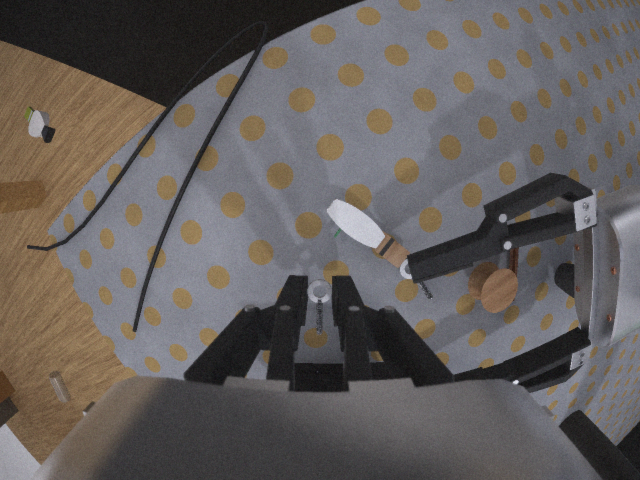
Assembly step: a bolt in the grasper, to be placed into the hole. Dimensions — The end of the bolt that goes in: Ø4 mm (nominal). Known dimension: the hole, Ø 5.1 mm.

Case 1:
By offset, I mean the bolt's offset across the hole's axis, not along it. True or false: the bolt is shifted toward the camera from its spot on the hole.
False
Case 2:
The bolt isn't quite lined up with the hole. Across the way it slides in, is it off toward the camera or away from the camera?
away
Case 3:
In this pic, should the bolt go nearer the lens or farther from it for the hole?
Nearer
